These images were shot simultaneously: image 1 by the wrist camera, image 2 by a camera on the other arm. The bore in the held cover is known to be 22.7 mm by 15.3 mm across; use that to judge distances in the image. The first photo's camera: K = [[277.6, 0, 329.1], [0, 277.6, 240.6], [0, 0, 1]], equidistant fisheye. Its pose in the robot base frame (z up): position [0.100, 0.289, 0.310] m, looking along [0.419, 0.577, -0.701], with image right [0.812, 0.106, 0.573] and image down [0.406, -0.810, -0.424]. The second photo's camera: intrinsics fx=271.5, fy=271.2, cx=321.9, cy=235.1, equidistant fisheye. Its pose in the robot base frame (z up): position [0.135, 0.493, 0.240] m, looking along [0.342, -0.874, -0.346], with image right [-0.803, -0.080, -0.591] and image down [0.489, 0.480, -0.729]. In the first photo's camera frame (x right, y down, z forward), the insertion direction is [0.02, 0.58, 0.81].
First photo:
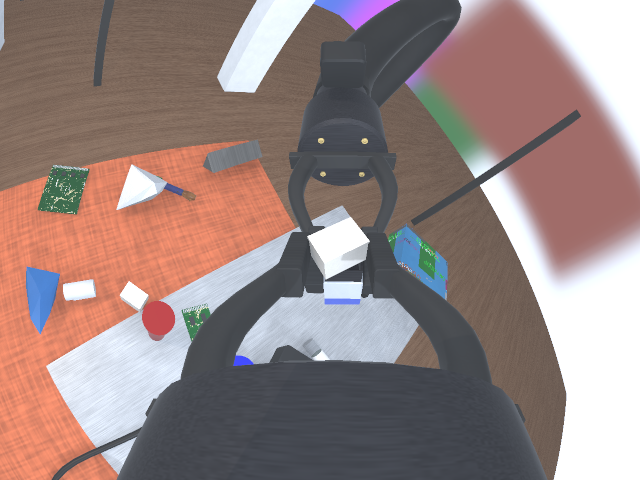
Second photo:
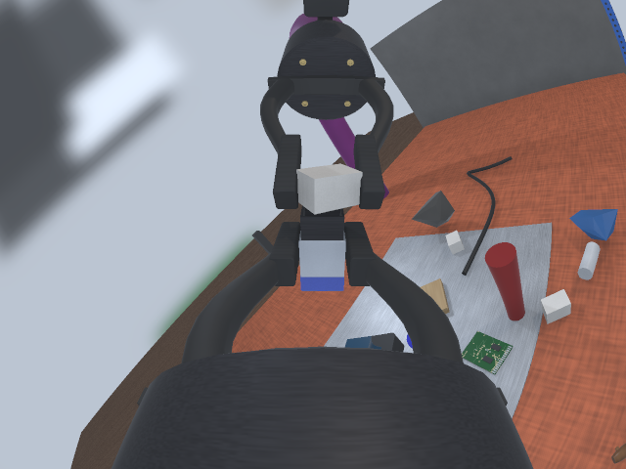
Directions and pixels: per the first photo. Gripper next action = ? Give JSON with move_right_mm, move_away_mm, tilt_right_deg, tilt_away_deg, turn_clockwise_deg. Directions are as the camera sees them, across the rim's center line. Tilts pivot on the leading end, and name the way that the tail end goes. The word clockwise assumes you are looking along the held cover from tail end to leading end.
{"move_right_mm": 2.9, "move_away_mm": 0.3, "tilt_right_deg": 1, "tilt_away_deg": 0, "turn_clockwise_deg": 30}
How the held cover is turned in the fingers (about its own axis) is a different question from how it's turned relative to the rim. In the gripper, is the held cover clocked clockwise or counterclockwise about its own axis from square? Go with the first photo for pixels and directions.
counterclockwise
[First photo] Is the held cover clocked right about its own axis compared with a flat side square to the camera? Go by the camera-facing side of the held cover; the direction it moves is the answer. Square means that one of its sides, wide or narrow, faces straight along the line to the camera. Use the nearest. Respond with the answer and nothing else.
yes
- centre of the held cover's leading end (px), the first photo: [338, 256]
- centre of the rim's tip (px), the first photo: [343, 260]
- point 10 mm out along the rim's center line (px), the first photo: [344, 250]
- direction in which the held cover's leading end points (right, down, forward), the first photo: [0.03, 0.58, 0.81]
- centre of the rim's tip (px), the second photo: [322, 211]
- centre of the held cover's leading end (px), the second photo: [328, 203]
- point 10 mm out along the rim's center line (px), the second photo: [322, 192]
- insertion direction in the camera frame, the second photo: [0.00, 0.88, 0.48]
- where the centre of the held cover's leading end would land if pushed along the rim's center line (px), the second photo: [328, 210]
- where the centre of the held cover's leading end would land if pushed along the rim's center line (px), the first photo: [338, 260]
